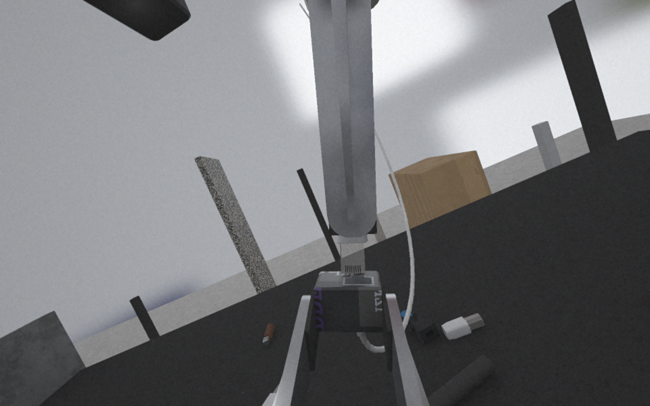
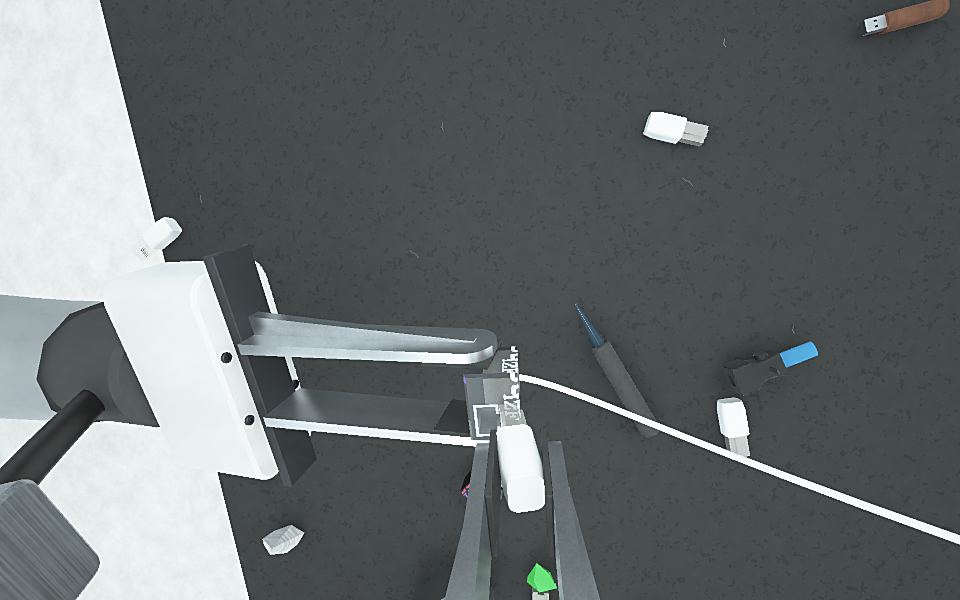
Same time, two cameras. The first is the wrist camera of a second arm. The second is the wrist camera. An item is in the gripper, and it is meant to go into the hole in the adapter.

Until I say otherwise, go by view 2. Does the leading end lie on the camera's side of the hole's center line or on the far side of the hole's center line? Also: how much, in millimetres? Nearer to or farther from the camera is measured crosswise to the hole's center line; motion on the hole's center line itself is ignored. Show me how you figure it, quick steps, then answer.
View 2: leading end at (508, 416), hole at (487, 420)
View 1: leading end at (353, 272), hole at (358, 280)
Let g be the gap along the axis, d the offset away from view 2's camera, and s the offset to the right in view 2
s ≈ 7.9 mm
In view 2 it looks -2.4 mm out along the axis: 0.61 g + 0.79 d - 0.03 s = -2.4
In view 1 it looks 4.3 mm out along the axis: 0.91 g - 0.06 d + 0.4 s = 4.3
Solving: g = 1.0 mm, d = -3.5 mm
So: camera's side, 3.5 mm
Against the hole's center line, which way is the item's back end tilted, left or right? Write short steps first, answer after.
Leading end at (508, 416)
30 mm back along its center line: (521, 474)
If it were straight, that would be at (506, 475)
The difference has a component of 15.2 px right
At about 3.24 px/mm, that's 15.2 / 3.24 = 4.7 mm
Its back end leans asin(4.7 / 30) = 9° that way, so its leading end points left
So: right
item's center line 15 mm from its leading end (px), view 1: (352, 241)
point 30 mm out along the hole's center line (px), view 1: (355, 218)
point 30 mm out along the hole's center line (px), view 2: (480, 479)
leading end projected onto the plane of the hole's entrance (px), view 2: (508, 414)
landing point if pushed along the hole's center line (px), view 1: (353, 274)
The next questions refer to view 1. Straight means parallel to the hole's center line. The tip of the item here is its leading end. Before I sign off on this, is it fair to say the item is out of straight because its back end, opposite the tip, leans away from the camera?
Yes
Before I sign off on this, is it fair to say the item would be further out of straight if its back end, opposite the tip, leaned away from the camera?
Yes
